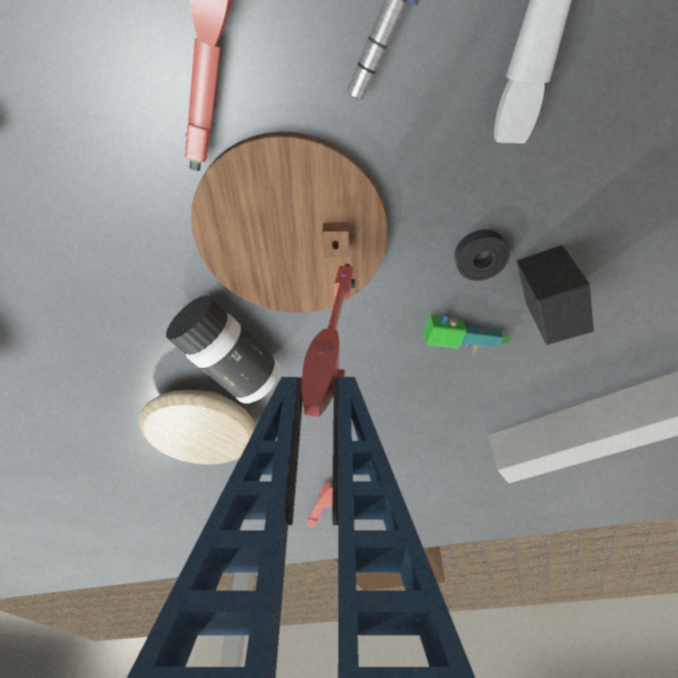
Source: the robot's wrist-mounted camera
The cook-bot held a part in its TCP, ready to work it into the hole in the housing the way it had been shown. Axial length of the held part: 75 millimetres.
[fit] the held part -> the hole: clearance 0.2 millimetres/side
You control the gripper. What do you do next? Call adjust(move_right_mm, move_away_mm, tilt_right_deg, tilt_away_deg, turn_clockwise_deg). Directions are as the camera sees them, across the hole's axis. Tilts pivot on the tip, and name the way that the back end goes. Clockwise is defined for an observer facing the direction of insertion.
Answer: adjust(-5.0, -6.5, 8, 1, -1)

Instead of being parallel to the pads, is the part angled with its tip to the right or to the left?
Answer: right

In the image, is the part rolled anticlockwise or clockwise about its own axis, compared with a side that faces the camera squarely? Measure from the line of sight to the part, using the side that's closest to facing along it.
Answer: anticlockwise

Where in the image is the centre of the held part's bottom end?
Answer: (347, 267)

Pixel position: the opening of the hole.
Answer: (335, 245)

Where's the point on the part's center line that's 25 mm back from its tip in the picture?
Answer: (338, 304)

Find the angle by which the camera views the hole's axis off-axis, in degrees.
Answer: 31

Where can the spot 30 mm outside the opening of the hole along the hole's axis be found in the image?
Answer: (334, 289)

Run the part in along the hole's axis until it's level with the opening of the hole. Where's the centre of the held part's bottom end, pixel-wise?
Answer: (347, 258)
